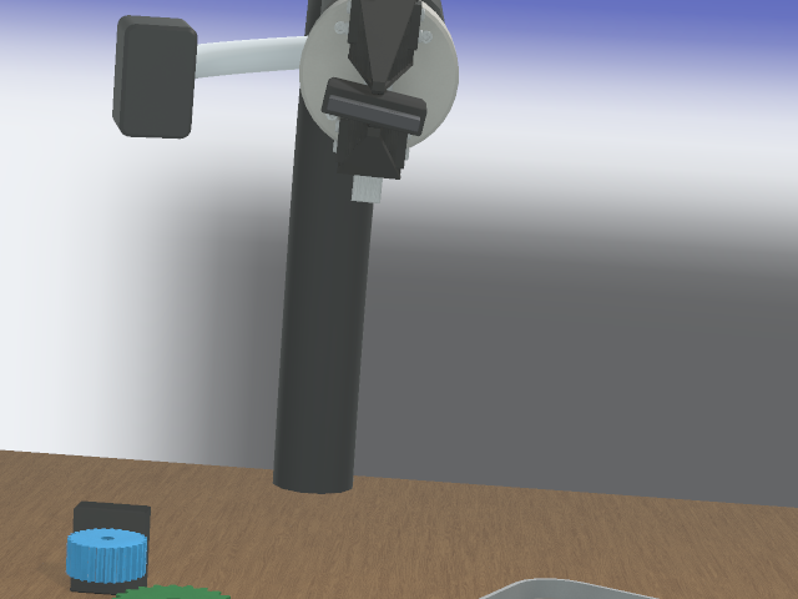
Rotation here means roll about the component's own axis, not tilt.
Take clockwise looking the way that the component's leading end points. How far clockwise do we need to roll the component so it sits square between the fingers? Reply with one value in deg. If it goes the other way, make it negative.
8
